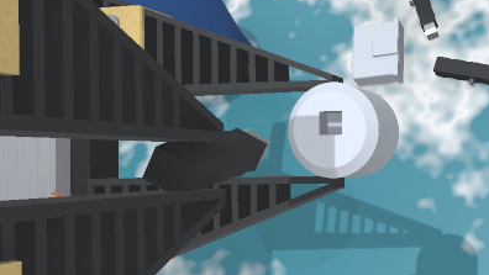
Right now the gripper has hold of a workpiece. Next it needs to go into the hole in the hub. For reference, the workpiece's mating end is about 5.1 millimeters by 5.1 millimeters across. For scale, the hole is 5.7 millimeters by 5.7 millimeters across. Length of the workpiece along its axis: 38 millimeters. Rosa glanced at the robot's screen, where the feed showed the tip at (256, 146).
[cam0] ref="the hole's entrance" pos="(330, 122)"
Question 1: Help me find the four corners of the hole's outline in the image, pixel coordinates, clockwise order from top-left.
(319, 111), (341, 110), (342, 134), (319, 135)
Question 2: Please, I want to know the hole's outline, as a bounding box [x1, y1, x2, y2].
[319, 110, 342, 135]
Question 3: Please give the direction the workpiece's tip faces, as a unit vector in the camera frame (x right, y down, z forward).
[0.17, -0.12, 0.98]
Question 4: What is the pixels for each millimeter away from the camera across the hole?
4.0
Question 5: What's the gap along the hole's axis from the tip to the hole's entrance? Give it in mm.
22.6 mm
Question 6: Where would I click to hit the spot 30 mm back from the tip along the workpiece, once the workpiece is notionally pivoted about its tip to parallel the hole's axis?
(177, 142)
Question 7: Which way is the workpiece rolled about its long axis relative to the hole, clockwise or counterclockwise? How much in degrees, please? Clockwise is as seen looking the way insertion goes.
clockwise, 29°
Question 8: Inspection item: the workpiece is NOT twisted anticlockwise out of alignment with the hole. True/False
True
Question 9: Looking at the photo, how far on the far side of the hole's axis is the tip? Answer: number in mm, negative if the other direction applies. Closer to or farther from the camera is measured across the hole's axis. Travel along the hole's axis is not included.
7.5
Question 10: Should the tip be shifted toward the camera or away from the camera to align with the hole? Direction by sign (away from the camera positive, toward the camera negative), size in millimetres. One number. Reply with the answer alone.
-7.5
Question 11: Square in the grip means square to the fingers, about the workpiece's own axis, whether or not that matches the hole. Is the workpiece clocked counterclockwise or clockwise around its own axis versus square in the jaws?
clockwise
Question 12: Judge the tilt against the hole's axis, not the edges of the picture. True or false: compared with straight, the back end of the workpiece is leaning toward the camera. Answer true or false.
true
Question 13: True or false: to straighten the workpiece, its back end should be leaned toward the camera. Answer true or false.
false
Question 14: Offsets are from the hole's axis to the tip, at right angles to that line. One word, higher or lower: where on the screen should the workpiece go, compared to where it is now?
higher
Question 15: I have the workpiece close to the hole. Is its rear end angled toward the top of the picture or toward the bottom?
Bottom
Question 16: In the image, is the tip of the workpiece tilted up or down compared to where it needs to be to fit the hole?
up
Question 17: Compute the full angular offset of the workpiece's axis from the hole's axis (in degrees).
9°
